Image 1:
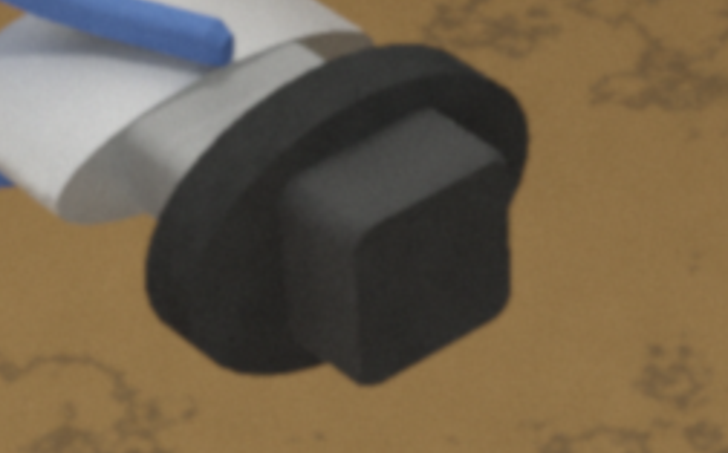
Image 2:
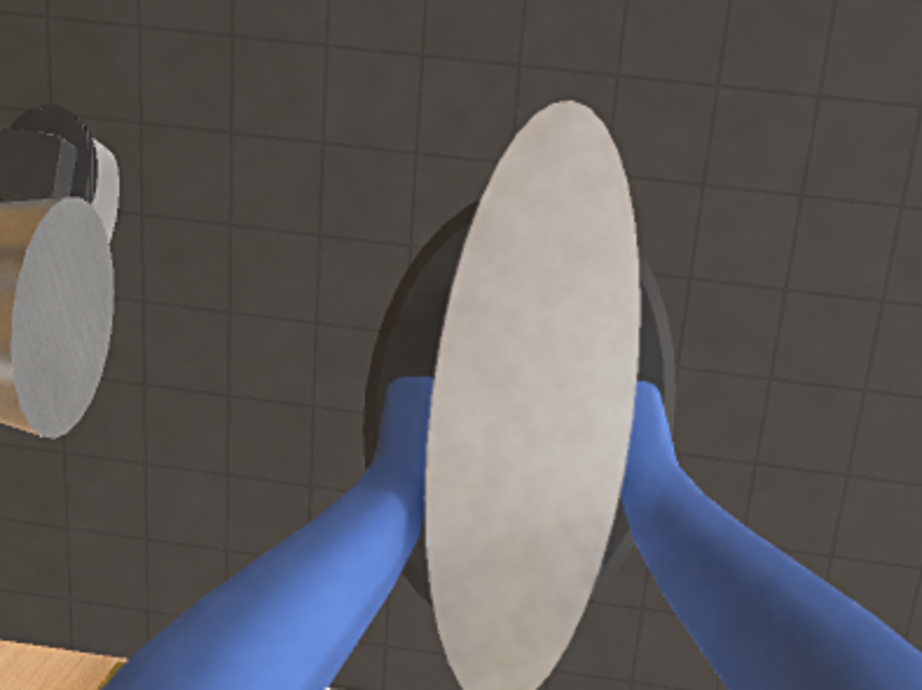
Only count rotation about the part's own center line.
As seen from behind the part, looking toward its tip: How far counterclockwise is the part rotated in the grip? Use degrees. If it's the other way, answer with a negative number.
-6
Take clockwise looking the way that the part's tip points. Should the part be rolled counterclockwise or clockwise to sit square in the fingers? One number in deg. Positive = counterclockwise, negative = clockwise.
6
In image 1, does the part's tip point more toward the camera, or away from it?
Toward
